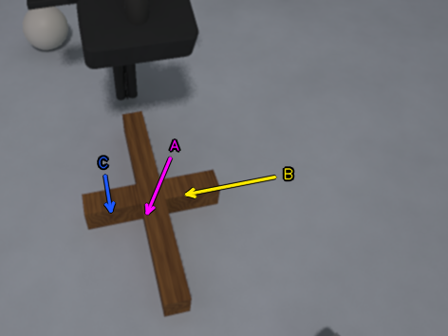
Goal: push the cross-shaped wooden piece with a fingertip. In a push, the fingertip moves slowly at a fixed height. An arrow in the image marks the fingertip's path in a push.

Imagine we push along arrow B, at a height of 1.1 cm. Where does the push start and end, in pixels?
From (274, 177) to (186, 194)

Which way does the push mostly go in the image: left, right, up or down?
left

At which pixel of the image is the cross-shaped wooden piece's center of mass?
(151, 199)

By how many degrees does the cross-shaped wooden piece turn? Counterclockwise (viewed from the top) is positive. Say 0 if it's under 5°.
0
